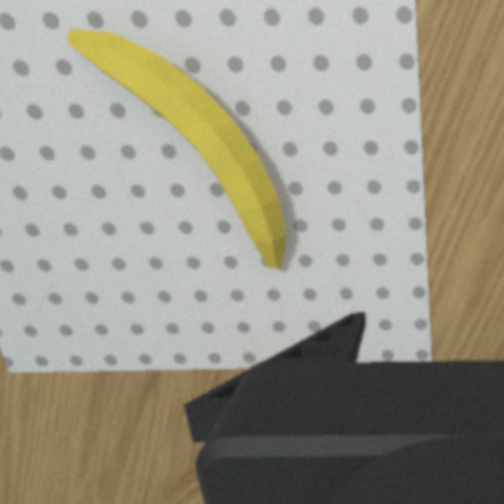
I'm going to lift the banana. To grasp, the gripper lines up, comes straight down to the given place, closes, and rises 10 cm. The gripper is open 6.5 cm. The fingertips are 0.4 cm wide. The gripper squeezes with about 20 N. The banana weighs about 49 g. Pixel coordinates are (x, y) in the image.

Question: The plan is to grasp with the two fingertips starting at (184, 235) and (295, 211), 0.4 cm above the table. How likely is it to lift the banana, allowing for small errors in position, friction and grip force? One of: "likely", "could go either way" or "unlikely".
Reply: likely
